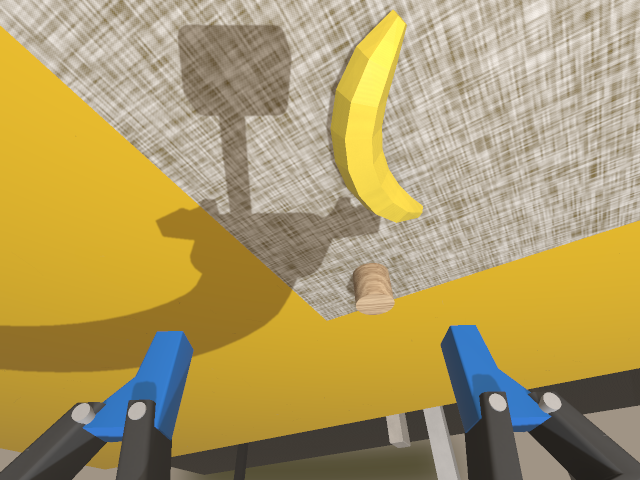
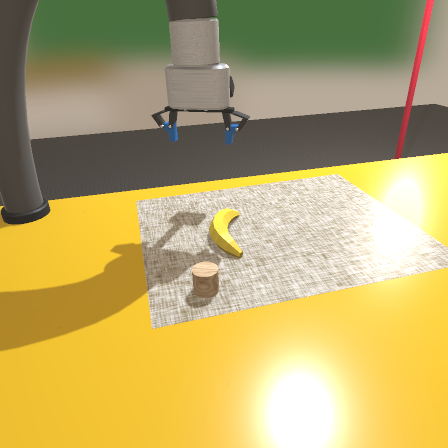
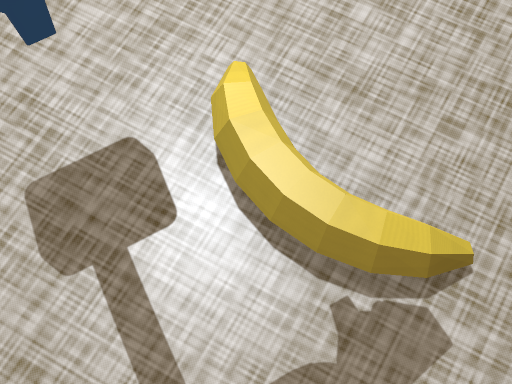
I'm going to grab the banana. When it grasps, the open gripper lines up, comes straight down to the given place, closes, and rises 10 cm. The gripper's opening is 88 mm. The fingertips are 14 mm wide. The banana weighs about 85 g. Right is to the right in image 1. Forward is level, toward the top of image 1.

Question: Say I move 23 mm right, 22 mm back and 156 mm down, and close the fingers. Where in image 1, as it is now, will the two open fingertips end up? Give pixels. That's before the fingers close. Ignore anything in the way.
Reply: (284, 149) and (410, 147)

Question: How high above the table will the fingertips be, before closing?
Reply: 8 mm

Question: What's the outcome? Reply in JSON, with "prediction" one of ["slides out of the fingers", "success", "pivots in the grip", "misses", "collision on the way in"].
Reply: {"prediction": "success"}
